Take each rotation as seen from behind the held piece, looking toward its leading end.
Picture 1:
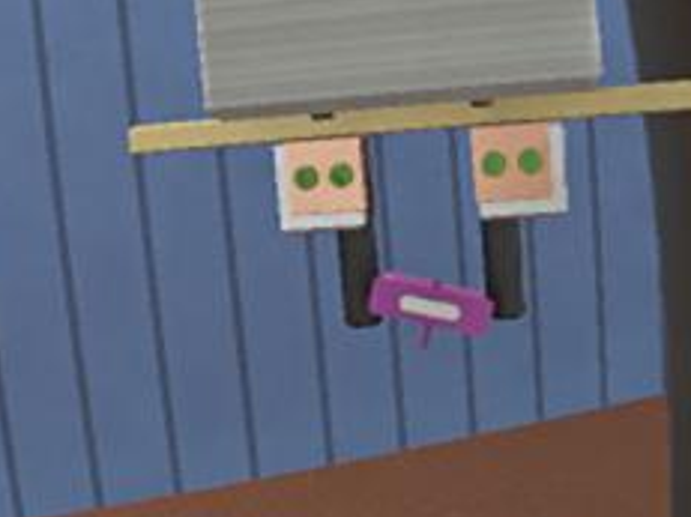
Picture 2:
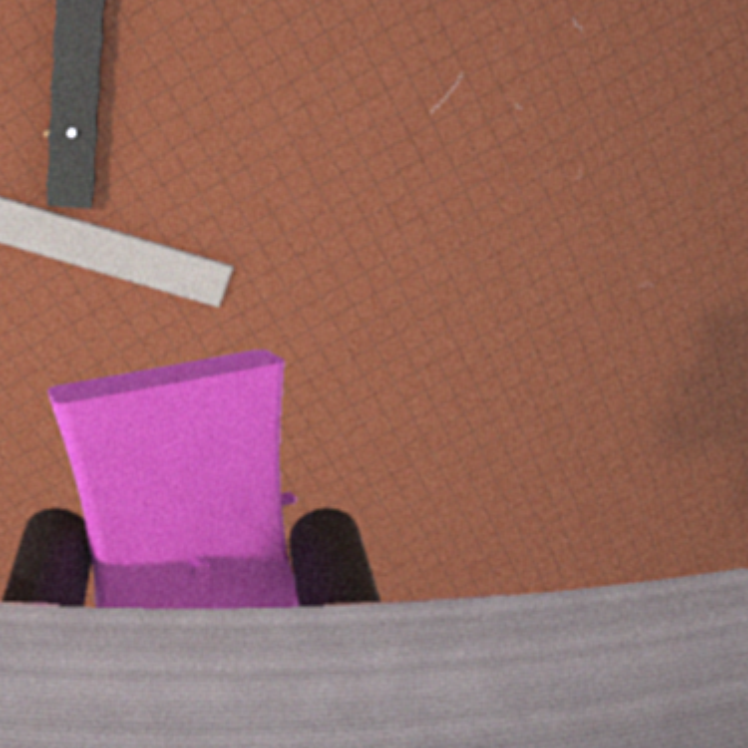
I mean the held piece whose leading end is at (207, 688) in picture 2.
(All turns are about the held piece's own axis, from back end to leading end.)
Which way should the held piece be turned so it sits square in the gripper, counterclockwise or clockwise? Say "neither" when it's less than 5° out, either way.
clockwise

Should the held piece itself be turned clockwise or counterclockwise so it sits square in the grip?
clockwise
